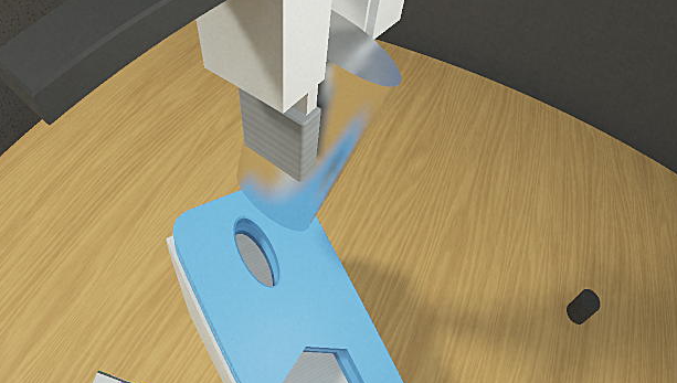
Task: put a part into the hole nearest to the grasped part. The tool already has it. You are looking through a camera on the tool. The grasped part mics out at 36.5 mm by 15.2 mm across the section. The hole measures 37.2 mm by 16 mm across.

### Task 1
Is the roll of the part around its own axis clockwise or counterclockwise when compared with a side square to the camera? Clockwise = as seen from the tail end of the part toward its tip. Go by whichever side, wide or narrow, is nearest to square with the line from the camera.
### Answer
Clockwise

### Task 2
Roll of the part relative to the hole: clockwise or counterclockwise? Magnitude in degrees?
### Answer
Counterclockwise, 23 deg

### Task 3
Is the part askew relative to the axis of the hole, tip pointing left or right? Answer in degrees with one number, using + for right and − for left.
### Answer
0

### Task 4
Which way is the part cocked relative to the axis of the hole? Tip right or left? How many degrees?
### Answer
0 deg

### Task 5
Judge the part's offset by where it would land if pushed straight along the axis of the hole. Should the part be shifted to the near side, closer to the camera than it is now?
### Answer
Yes
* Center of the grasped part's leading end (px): (272, 198)
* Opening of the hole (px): (257, 250)
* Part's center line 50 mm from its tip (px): (299, 126)
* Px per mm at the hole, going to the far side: 2.0
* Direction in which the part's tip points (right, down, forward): [-0.18, 0.32, 0.93]
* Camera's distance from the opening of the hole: 21.0 cm
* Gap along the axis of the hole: 43 mm
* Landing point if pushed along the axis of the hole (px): (258, 236)
